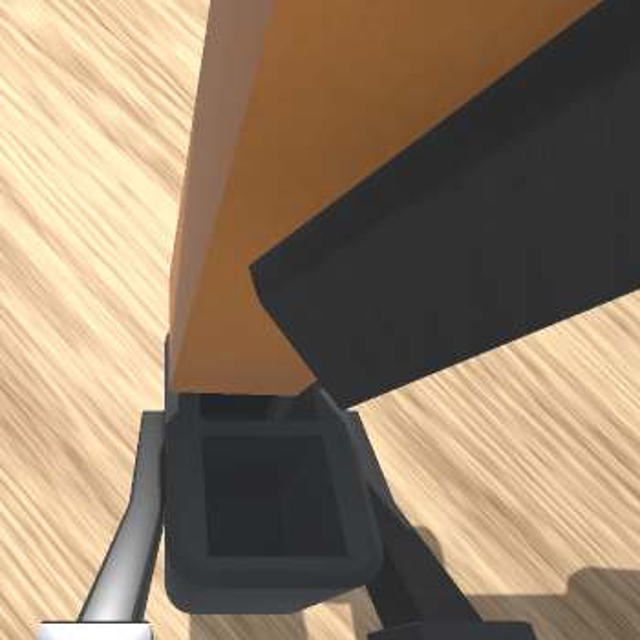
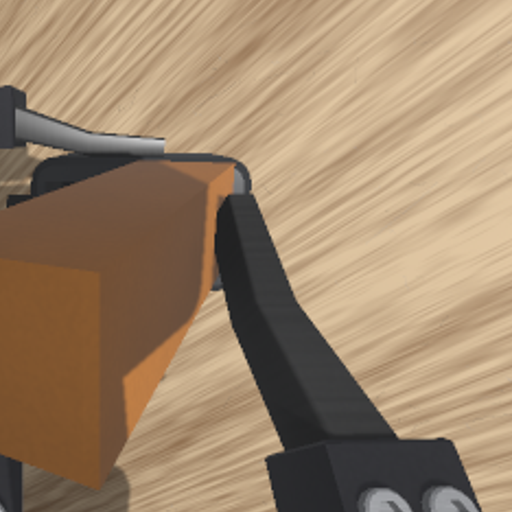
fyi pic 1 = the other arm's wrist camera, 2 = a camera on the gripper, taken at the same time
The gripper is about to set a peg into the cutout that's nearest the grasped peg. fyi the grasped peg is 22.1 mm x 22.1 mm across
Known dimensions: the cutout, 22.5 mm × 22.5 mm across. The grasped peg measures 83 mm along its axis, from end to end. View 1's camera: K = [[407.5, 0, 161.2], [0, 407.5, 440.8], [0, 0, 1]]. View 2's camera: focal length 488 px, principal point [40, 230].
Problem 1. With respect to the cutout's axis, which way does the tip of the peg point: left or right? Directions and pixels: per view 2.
Right
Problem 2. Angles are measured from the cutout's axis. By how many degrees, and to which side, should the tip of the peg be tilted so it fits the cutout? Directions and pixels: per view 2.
17° to the left
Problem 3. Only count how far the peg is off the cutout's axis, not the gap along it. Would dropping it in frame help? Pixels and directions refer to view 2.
Yes
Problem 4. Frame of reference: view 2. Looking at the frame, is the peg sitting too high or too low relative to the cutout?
Too high
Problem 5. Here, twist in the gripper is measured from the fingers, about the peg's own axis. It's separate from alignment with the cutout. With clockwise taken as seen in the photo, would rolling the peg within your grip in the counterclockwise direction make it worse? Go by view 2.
Yes
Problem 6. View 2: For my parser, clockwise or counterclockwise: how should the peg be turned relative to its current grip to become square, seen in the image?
clockwise
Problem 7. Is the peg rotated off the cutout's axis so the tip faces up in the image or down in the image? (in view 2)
Up
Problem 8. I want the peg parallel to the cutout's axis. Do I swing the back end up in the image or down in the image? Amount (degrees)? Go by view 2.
Up, 4 degrees
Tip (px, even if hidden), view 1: [230, 336]
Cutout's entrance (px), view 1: [253, 373]
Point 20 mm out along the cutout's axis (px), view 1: [277, 294]
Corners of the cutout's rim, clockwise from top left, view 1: [195, 331], [299, 331], [318, 420], [200, 420]
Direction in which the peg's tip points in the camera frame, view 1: [-0.07, 0.20, 0.98]
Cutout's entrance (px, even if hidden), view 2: [181, 225]
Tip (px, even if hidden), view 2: [183, 207]
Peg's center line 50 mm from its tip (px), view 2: [109, 268]
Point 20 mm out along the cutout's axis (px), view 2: [188, 240]
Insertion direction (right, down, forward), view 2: [0.20, -0.18, 0.96]
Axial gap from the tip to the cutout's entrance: 1.1 cm
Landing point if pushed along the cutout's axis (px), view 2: [180, 201]
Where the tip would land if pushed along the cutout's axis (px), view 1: [222, 375]
